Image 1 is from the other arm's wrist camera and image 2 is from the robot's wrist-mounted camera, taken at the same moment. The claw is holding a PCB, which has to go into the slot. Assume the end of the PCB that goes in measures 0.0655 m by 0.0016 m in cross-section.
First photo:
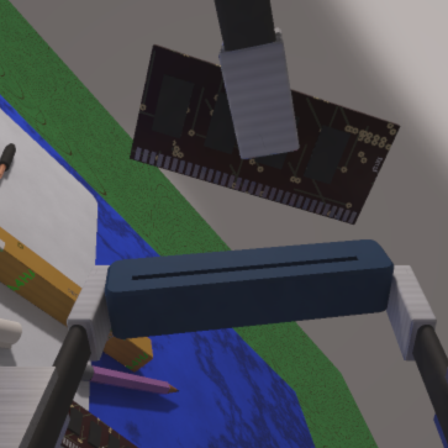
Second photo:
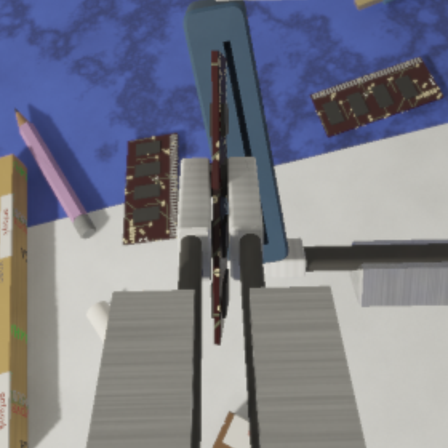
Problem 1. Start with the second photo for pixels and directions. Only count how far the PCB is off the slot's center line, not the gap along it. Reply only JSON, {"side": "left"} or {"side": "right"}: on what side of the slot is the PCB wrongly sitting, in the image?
{"side": "left"}
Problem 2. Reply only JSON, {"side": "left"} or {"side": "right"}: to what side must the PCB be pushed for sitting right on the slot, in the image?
{"side": "right"}
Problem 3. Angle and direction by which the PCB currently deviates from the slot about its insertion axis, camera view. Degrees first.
10° clockwise
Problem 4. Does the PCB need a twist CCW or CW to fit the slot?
It needs a 10° twist CCW.
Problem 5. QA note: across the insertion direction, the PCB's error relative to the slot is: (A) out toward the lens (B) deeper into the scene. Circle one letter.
B
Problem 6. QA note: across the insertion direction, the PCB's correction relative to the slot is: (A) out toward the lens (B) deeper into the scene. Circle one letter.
A
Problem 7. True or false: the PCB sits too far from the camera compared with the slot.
True
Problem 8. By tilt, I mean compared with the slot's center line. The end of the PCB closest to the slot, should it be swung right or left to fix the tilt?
It should be swung left.
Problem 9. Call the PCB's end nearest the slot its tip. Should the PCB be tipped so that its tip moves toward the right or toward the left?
Its tip should move toward the left.
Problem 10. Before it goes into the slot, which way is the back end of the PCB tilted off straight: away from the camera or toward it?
The back end is tilted 18° toward the camera.
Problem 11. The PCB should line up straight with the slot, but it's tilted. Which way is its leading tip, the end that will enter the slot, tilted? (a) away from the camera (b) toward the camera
a
